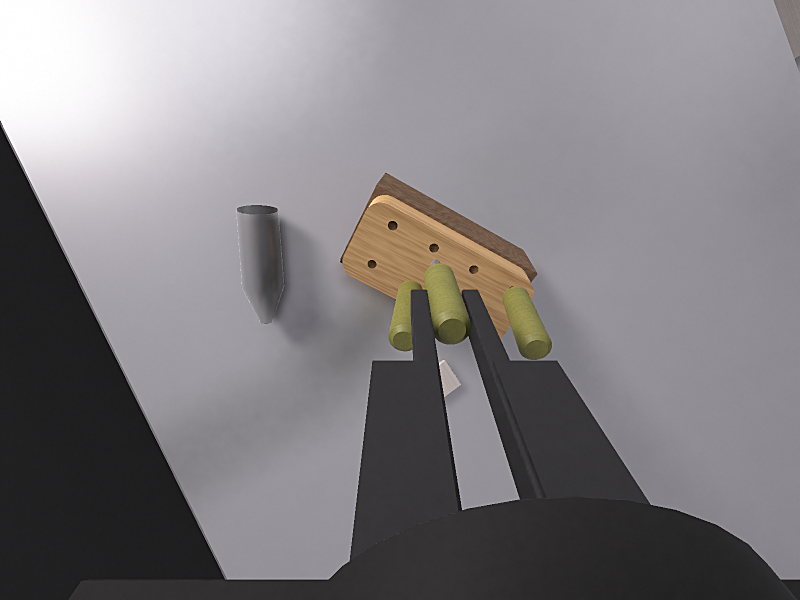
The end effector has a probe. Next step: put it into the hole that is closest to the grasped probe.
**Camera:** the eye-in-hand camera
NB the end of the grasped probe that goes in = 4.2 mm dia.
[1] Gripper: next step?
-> Tilt the probe's tail end 5° to the left, pivoting on its tip. Move the probe 2.7 mm nearer to the camera. Then guide it straight in.
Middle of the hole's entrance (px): (434, 248)
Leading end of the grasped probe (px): (434, 259)
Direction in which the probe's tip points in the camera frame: [0.00, -0.42, 0.91]
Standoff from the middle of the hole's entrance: 8.6 mm
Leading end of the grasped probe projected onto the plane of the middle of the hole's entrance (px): (434, 253)
